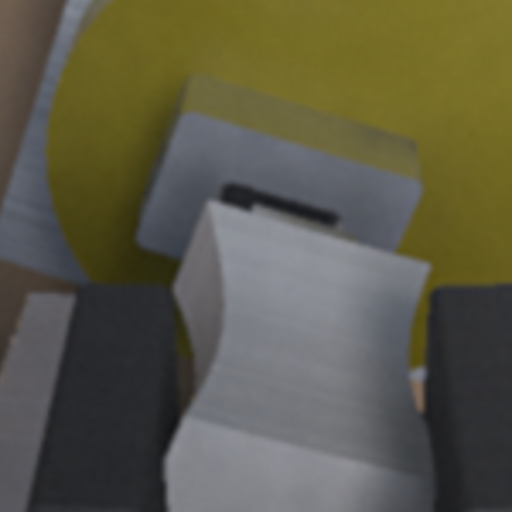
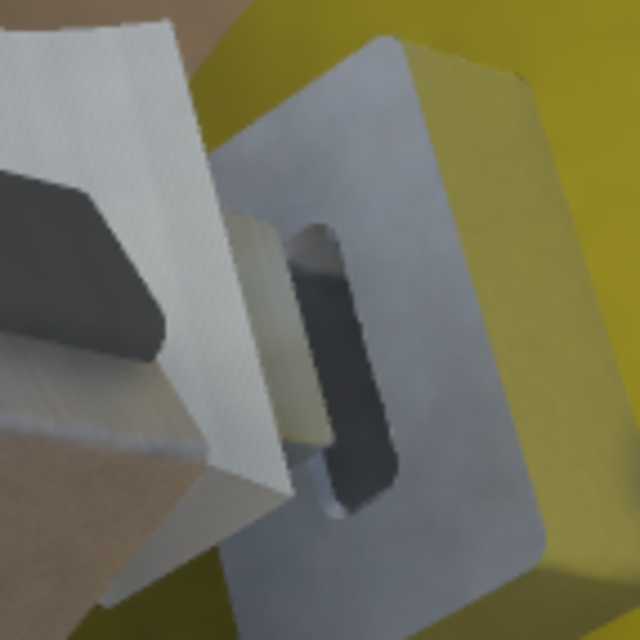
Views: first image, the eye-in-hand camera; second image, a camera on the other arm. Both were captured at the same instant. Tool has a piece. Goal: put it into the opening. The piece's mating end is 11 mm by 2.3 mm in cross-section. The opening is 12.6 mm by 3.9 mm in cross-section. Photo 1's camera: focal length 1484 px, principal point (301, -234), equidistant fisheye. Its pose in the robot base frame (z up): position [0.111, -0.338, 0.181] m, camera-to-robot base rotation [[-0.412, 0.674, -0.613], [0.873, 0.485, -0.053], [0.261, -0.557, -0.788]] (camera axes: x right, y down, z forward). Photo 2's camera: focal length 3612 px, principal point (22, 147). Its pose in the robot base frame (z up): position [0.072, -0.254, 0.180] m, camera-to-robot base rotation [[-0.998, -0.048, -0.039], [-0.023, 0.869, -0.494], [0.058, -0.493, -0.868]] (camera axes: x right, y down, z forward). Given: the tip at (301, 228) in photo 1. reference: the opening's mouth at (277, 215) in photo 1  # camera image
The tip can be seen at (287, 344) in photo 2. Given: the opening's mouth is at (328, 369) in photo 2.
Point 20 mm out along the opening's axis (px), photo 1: (274, 328)
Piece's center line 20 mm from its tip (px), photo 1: (301, 347)
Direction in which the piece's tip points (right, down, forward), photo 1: [0.00, -0.25, 0.97]
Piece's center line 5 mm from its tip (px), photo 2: (206, 325)
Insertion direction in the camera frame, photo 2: [0.73, 0.19, 0.66]
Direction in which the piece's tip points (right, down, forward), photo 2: [0.73, 0.19, 0.66]
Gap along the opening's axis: 6.4 mm
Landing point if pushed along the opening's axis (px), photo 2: (386, 367)
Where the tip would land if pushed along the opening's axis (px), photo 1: (301, 195)
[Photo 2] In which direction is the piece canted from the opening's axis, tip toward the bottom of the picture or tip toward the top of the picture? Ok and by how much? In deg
0°
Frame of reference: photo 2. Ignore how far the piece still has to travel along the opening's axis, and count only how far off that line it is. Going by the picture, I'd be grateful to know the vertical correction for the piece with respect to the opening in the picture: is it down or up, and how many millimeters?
Down, 0.7 mm
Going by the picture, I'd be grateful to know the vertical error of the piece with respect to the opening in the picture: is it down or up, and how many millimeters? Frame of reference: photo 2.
Up, 0.7 mm
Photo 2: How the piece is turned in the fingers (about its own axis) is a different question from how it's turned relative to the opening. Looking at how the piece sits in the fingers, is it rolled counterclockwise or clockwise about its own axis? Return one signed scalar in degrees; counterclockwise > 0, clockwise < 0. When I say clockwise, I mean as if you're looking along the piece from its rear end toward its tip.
-19
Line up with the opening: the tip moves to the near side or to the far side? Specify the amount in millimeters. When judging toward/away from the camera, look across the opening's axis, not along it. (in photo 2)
Far side, 3.4 mm
